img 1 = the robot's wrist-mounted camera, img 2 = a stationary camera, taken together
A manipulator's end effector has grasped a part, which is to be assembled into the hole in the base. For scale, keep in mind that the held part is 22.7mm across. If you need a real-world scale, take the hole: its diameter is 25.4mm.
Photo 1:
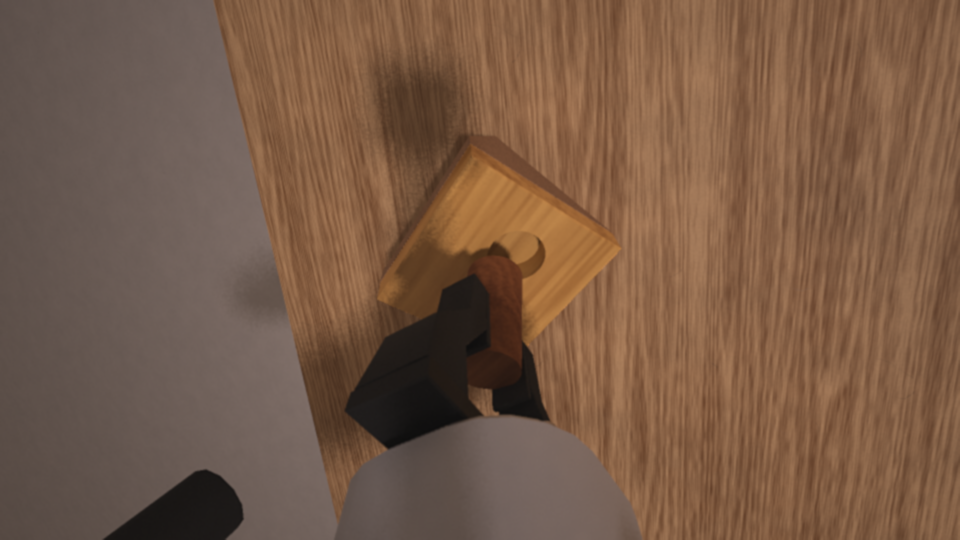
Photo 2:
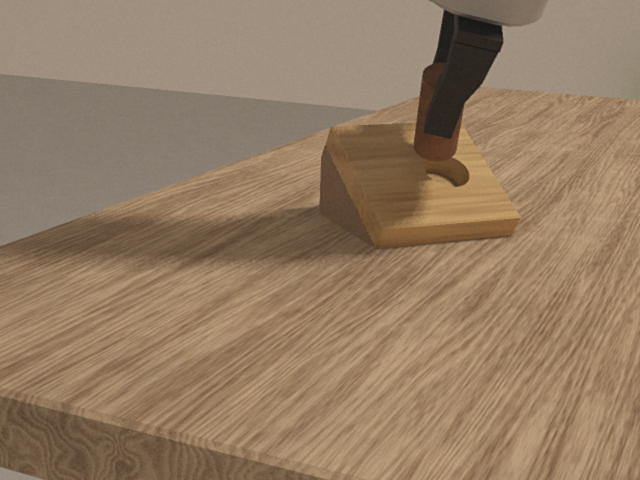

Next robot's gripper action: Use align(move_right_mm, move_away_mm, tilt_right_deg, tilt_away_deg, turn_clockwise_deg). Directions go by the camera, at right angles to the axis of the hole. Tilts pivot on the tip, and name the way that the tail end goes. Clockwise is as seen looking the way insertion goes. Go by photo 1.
align(10.5, -0.4, 9, -6, 0)
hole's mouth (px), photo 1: (516, 256)
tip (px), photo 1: (494, 276)
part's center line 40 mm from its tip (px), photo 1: (488, 356)
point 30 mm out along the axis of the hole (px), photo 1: (526, 300)
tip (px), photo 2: (435, 146)
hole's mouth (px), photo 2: (446, 170)
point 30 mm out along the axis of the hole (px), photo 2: (465, 126)
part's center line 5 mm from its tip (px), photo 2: (436, 139)
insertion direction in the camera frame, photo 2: [-0.22, 0.69, 0.69]
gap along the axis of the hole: 10.8 mm
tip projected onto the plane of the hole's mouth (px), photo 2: (428, 162)
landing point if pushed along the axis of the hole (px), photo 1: (492, 261)
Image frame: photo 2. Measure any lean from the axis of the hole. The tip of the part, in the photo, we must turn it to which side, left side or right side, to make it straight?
left
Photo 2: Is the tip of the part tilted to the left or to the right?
The tip is tilted to the right.
